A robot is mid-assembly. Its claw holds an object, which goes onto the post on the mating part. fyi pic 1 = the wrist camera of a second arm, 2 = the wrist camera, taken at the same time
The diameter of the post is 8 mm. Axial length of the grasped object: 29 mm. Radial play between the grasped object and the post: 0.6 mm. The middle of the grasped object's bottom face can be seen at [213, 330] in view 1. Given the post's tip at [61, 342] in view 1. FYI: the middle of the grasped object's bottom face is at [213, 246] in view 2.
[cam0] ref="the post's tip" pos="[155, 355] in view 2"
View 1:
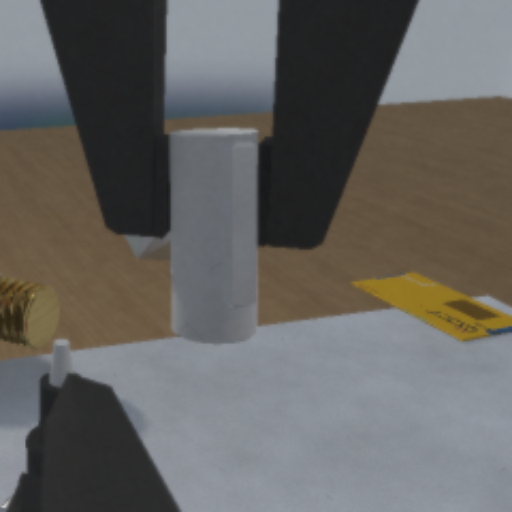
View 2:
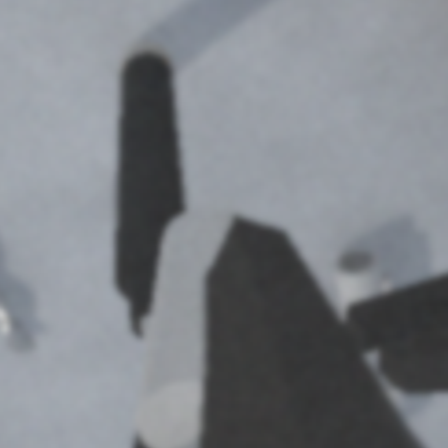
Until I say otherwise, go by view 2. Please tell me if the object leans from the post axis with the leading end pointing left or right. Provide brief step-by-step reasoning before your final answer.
Leading end at [213, 246]
20 mm back along its center line: [204, 361]
If it were straight, that would be at [228, 357]
The difference has a component of 23.6 px left
At about 9.89 px/mm, that's 23.6 / 9.89 = 2.4 mm
Its back end leans asin(2.4 / 20) = 7° that way, so its leading end points right
Answer: right
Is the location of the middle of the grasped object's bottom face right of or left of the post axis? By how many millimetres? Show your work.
Leading end at [213, 246], post at [155, 355]
Gap along the axis ≈ 5.5 mm
Pushed straight on, it lands at [210, 221]
Its miss has a component of 64.1 px right
Scale that way ≈ 7.68 px/mm
Offset = 64.1 / 7.68 = 8.3 mm
Answer: right, 8.3 mm
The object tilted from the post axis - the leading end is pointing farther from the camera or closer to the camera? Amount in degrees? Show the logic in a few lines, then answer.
If it were straight, the object would be seen about 35° from end-on
It's seen about 37° from end-on
Its back end leans 37 - 35 = 2° farther from the camera, so its leading end points closer to the camera
Answer: closer, 2°
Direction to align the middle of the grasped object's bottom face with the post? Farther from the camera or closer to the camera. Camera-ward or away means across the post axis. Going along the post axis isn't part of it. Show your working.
View 2: leading end at [213, 246], post at [155, 355]
View 1: leading end at [213, 330], post at [61, 342]
Let g be the gap along the axis, d the offset away from view 2's camera, and s the offset to the right in view 2
s ≈ 8.4 mm
In view 2 it looks -12.9 mm out along the axis: 0.67 g + 0.74 d - 0.04 s = -12.9
In view 1 it looks 1.6 mm out along the axis: 0.9 g - 0.02 d - 0.44 s = 1.6
Solving: g = 5.4 mm, d = -21.9 mm
Answer: farther
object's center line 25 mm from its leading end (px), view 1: [213, 160]
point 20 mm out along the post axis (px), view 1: [60, 222]
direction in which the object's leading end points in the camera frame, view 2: [0.08, -0.42, 0.91]
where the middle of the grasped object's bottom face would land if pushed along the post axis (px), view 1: [211, 364]
